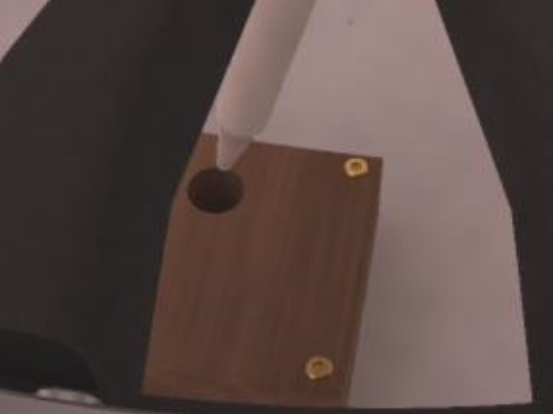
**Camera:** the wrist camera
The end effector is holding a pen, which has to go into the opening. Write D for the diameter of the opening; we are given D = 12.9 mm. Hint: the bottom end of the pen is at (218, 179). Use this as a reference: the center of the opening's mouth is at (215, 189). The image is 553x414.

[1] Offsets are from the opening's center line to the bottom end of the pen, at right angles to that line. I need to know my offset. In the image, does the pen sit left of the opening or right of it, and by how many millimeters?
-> Right of it, 0.9 mm
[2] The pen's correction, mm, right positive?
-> -0.9 mm
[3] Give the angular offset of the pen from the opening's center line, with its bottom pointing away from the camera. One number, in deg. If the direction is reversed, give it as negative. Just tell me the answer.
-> 4
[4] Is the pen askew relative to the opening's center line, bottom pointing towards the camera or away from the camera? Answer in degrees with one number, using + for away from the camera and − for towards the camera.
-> 4
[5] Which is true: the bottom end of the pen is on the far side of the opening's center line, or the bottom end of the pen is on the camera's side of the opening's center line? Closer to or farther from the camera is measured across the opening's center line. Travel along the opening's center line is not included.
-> Camera's side
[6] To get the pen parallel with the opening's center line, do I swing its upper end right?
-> No
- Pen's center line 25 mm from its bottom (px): (242, 113)
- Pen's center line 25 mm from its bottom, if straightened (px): (208, 108)
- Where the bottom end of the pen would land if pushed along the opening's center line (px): (221, 198)
